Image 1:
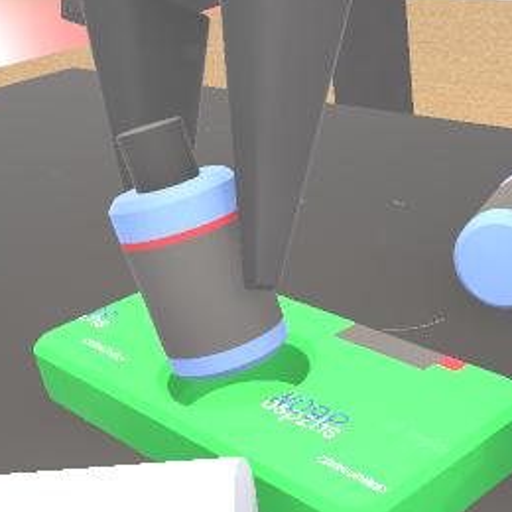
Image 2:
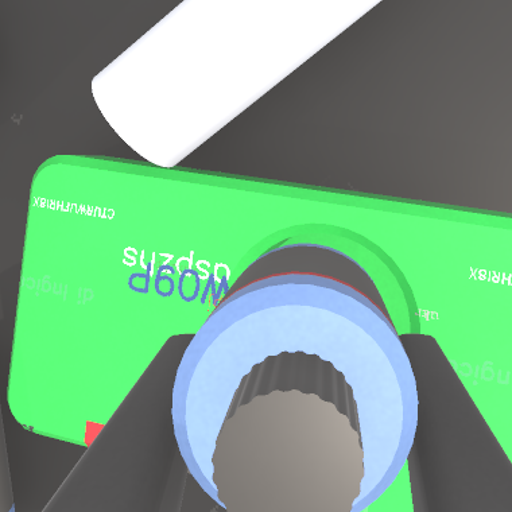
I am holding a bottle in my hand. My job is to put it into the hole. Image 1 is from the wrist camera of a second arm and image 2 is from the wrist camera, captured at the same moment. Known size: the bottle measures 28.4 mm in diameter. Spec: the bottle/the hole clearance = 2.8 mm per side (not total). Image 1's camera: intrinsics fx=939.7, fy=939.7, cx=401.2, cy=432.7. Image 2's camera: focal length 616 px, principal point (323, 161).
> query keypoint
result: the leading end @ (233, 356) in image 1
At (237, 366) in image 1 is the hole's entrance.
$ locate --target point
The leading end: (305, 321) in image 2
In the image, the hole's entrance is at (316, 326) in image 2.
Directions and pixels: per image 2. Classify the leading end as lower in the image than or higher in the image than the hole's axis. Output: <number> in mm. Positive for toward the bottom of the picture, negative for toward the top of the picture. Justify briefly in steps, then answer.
Leading end at (305, 321), hole at (316, 326)
Gap along the axis ≈ 3.8 mm
Pushed straight in, it lands at (310, 316)
Its miss has a component of 9.9 px toward the top of the picture
Scale that way ≈ 5.42 px/mm
Offset = 9.9 / 5.42 = 1.8 mm
Final answer: -1.8
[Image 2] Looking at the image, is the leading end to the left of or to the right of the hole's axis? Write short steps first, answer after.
Leading end at (305, 321), hole at (316, 326)
Gap along the axis ≈ 3.8 mm
Pushed straight in, it lands at (310, 316)
Its miss has a component of 6.4 px left
Scale that way ≈ 5.26 px/mm
Offset = 6.4 / 5.26 = 1.2 mm
Final answer: left
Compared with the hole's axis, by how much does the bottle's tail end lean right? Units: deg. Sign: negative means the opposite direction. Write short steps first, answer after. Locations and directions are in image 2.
Leading end at (305, 321)
50 mm back along its center line: (289, 449)
If it were straight, that would be at (179, 444)
The difference has a component of 106.7 px right
At about 9.58 px/mm, that's 106.7 / 9.58 = 11.1 mm
Its tail end leans asin(11.1 / 50) = 13° that way, so its leading end points left
Final answer: 13
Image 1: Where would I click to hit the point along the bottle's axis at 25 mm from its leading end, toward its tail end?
(195, 255)
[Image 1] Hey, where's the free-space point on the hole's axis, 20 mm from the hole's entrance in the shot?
(222, 289)
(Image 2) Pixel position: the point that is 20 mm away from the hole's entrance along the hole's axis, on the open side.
(286, 359)
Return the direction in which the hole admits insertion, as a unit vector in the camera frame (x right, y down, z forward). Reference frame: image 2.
[0.22, 0.01, 0.97]
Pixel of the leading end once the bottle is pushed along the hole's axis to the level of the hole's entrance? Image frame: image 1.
(236, 370)
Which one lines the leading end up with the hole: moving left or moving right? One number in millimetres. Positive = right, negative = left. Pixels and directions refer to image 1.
0.6
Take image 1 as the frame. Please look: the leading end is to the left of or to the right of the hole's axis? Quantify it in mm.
0.6 mm left
